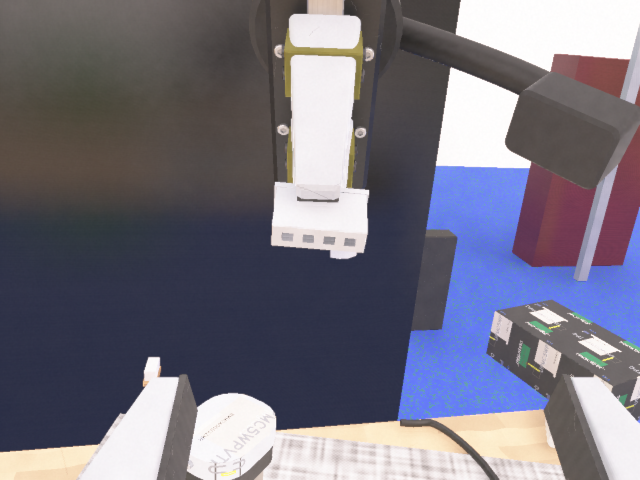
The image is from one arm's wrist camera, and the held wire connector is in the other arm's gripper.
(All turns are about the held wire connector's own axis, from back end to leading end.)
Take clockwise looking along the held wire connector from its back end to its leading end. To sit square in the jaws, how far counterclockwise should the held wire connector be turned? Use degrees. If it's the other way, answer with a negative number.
-4
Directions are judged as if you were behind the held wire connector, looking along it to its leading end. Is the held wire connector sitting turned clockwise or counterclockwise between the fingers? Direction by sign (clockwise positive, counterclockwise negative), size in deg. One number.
-4
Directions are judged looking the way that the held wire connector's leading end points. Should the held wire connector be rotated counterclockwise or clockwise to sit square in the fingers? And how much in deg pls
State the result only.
clockwise, 4 deg
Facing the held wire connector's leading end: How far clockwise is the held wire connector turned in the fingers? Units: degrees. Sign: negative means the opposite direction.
4
